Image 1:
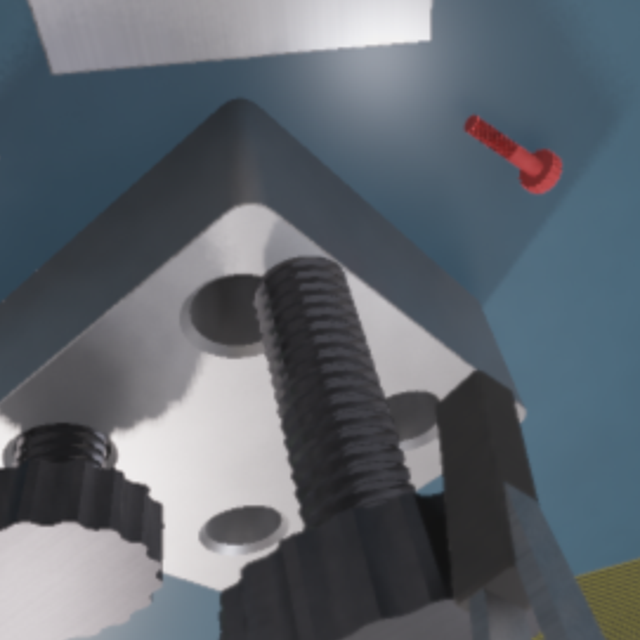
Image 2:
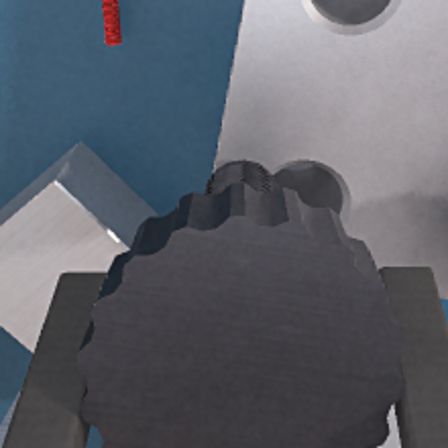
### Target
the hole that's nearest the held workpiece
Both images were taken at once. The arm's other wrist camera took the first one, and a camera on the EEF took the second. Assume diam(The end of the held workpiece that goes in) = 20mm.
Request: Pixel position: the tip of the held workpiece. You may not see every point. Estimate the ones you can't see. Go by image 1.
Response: (299, 286)
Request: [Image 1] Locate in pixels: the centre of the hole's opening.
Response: (241, 317)
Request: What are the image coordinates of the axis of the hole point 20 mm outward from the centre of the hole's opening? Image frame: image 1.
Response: (245, 389)
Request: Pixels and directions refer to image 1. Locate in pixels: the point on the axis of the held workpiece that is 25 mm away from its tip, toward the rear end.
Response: (326, 386)
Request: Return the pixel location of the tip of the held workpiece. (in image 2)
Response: (242, 196)
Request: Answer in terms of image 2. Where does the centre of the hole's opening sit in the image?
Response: (302, 204)
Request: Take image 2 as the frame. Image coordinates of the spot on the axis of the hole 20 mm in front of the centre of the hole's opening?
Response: (306, 248)
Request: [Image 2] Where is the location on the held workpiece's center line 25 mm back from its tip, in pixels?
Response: (242, 237)
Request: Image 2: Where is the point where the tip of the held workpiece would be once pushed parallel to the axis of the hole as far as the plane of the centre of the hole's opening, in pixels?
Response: (242, 191)
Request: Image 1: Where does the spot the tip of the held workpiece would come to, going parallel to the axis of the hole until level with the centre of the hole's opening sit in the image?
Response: (298, 278)
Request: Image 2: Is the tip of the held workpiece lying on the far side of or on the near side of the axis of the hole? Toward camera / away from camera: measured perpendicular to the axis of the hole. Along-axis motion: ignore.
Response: near side
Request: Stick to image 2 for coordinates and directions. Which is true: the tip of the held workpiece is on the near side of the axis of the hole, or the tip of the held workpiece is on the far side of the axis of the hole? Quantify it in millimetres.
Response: 4 mm to the near side
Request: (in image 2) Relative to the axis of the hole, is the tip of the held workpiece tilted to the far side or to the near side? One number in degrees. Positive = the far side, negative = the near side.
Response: +8
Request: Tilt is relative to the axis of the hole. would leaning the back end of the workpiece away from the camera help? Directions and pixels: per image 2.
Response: yes
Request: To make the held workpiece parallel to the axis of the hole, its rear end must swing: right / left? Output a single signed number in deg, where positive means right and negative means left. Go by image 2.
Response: -3
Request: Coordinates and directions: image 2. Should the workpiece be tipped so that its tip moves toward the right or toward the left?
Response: Its tip should move toward the right.
